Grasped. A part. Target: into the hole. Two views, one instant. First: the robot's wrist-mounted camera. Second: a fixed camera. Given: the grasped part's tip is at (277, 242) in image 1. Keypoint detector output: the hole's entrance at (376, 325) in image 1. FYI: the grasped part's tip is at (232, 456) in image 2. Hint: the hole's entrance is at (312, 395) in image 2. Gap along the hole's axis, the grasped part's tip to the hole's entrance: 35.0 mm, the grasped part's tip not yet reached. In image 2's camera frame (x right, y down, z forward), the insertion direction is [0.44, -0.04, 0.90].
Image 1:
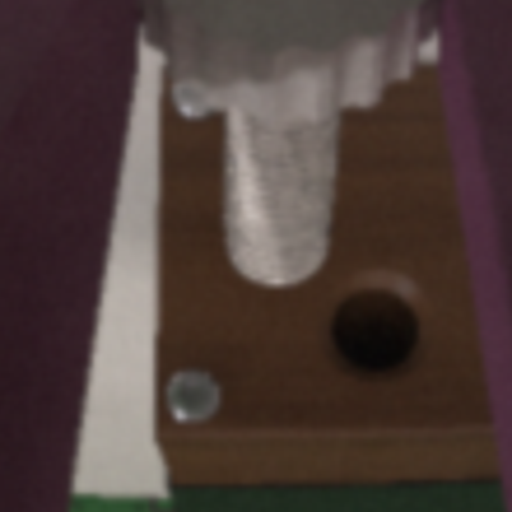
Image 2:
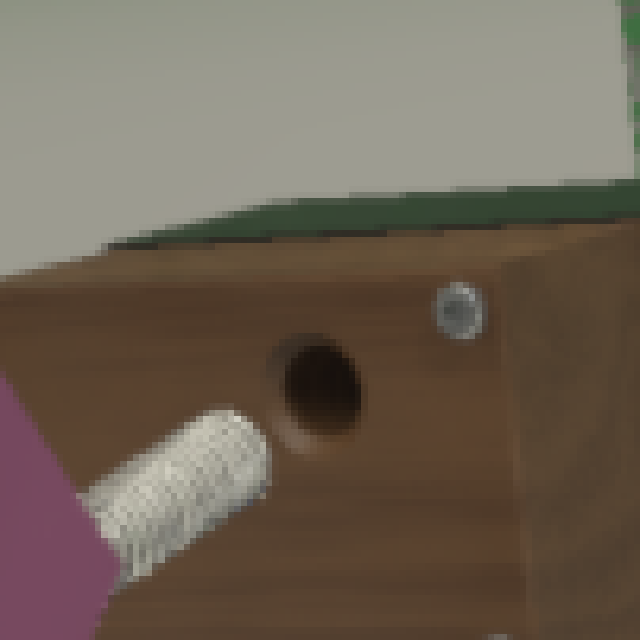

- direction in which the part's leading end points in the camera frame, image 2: [0.44, -0.23, 0.87]
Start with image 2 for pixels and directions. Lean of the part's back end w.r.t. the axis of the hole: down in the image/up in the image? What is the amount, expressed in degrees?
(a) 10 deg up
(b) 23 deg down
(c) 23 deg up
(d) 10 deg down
d
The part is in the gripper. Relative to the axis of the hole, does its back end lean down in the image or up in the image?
down
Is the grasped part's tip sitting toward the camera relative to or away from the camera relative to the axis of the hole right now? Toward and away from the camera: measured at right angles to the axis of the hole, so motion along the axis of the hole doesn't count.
toward
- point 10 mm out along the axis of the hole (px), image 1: (379, 306)
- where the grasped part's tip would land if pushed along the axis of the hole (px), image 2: (398, 401)
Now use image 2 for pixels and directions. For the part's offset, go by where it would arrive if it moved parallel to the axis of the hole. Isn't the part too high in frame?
No
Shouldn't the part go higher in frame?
Yes
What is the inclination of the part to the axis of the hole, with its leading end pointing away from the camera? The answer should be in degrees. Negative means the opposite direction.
-4
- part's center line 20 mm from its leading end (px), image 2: (129, 523)
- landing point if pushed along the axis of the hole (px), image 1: (279, 319)
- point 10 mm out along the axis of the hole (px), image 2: (266, 409)
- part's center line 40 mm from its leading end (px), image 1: (285, 48)
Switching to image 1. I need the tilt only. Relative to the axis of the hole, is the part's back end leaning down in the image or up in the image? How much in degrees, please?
up, 11 deg
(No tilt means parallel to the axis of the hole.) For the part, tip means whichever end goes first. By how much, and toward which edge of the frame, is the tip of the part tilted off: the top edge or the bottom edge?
11° toward the bottom edge
